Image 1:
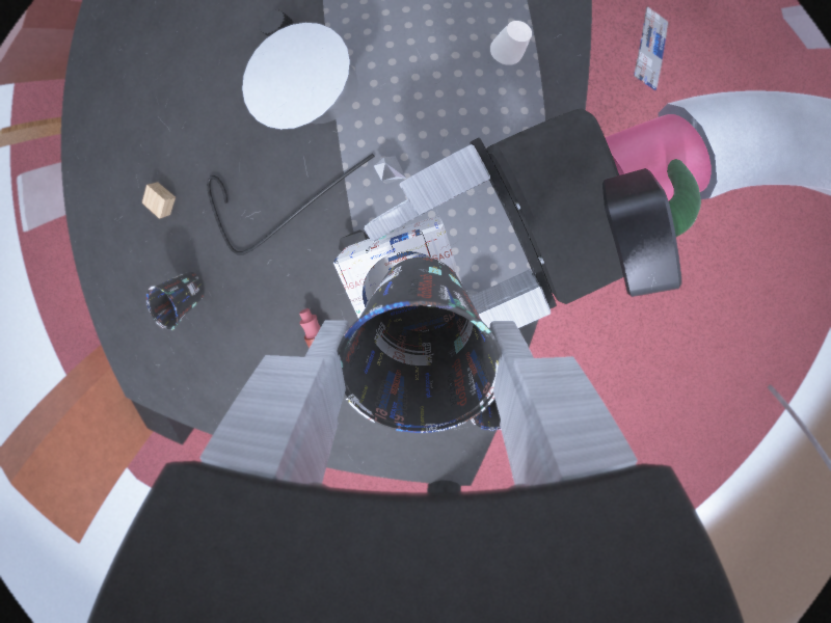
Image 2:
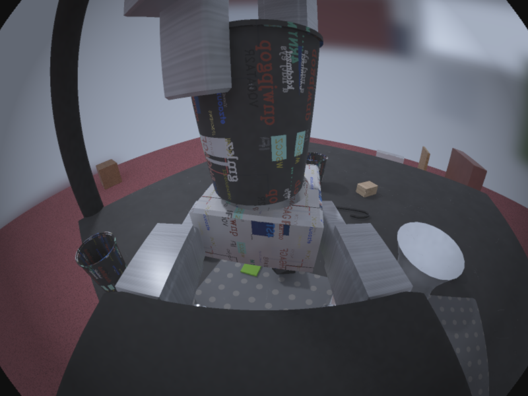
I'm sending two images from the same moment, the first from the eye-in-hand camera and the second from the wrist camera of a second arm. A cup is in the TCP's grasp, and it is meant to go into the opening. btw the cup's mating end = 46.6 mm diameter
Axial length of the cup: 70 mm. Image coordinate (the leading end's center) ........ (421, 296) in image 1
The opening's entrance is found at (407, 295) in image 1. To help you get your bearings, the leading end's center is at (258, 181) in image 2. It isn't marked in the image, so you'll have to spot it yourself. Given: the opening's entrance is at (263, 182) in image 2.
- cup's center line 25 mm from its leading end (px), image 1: (420, 318)
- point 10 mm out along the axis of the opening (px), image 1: (407, 303)
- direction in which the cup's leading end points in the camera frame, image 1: [0.03, -0.47, 0.88]
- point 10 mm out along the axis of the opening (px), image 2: (262, 166)
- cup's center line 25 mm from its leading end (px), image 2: (255, 134)
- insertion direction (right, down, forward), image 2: [0.02, 0.84, 0.55]
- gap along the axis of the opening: 5.2 mm
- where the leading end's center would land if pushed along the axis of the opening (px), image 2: (258, 189)
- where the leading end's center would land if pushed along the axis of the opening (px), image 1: (421, 293)
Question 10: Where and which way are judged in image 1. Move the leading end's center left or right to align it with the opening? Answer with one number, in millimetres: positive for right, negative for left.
-7.6
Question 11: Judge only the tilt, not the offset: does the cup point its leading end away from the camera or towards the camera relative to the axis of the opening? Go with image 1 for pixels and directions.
towards
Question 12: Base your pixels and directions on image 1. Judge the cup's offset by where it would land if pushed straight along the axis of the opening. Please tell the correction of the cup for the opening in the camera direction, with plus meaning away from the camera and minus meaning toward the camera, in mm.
+2.0 mm
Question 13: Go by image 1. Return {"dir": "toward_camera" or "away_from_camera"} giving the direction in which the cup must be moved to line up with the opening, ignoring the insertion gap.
{"dir": "away_from_camera"}
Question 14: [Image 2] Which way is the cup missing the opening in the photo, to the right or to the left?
It's missing it to the left.
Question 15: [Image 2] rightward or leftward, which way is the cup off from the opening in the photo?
leftward
